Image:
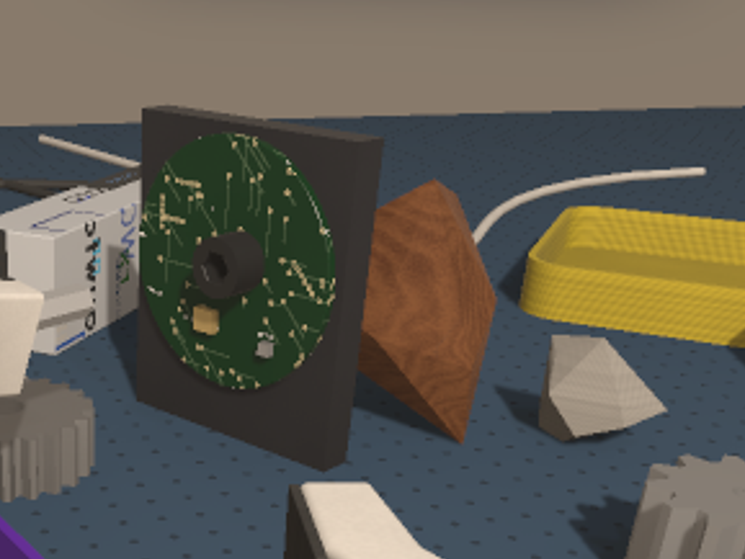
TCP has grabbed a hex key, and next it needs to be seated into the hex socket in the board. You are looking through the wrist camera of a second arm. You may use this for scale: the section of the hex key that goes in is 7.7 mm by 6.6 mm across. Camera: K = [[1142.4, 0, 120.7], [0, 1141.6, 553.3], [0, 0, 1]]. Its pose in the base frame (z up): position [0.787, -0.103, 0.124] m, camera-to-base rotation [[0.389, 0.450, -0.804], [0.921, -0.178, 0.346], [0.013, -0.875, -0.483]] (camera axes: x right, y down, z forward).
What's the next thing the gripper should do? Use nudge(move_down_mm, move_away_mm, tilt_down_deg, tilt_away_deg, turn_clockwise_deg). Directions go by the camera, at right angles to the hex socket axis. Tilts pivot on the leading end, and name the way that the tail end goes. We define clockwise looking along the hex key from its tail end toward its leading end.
nudge(0.6, 0.2, 0, 0, -8)
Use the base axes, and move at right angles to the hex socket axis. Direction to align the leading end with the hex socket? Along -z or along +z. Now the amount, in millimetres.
0.7 mm -z
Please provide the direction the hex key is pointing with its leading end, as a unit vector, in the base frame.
[-0.36, 0.93, 0.00]
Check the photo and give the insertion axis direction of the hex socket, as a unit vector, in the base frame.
[-0.36, 0.93, 0.00]
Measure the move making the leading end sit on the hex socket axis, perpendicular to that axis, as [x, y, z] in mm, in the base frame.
[0.1, 0.0, -0.7]
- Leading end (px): [84, 299]
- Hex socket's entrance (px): [214, 268]
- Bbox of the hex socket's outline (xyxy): [203, 252, 226, 284]
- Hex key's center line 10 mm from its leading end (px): [50, 308]
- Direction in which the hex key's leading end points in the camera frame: [0.72, -0.33, 0.62]
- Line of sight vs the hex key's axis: 50°
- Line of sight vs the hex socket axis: 43°
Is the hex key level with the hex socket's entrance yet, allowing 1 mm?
No
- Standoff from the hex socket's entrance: 43.9 mm
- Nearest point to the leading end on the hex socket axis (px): [84, 302]
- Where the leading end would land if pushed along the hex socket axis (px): [214, 265]
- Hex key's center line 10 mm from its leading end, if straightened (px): [50, 308]
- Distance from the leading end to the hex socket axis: 0.7 mm
